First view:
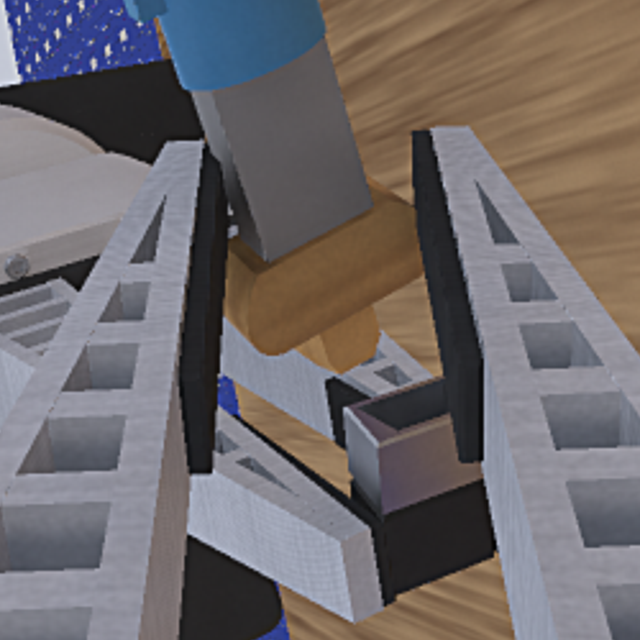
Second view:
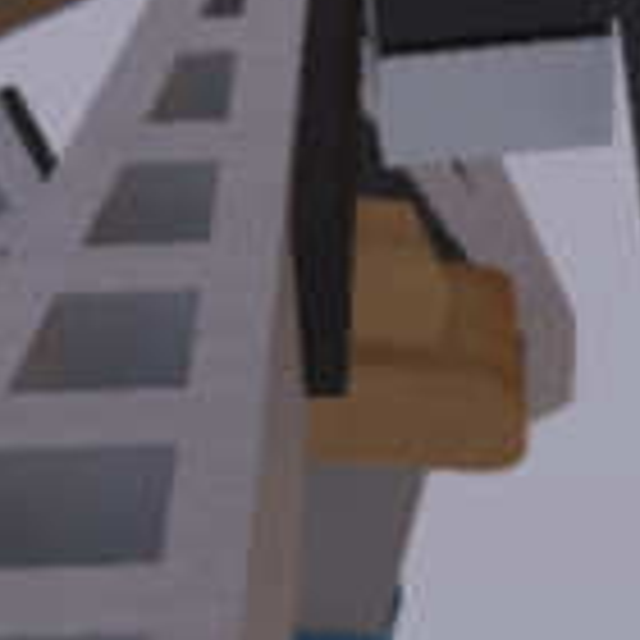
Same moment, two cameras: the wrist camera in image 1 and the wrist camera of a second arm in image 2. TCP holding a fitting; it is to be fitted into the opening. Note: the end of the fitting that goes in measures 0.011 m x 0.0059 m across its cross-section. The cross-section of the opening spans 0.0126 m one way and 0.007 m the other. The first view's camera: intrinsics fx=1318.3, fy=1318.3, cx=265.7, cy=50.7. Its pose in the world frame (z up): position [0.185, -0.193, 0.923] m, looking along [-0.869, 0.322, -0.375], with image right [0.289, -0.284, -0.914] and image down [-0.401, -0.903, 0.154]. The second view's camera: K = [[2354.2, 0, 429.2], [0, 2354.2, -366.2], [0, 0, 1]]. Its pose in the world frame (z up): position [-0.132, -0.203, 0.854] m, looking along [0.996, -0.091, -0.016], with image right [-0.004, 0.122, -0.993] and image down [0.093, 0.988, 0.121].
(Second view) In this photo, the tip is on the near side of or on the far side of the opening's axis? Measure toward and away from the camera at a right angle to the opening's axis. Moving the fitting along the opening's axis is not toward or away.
Near side

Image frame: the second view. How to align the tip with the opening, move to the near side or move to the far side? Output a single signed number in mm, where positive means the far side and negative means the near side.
+1
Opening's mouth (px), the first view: (413,406)
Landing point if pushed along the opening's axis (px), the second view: (373,123)
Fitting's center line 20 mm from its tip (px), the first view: (306,221)
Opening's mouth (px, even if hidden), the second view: (489,108)
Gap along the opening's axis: 9 mm
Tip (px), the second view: (379,221)
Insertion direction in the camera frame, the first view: [0.10, 0.94, 0.32]
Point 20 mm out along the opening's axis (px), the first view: (403,264)
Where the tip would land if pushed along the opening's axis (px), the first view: (355,424)
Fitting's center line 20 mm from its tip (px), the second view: (335,407)
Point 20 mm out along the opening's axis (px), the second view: (493,308)
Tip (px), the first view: (349,358)

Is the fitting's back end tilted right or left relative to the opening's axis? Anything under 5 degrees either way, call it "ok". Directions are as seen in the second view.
Left

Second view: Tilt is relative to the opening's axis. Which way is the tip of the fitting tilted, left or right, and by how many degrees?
Right, 11 degrees
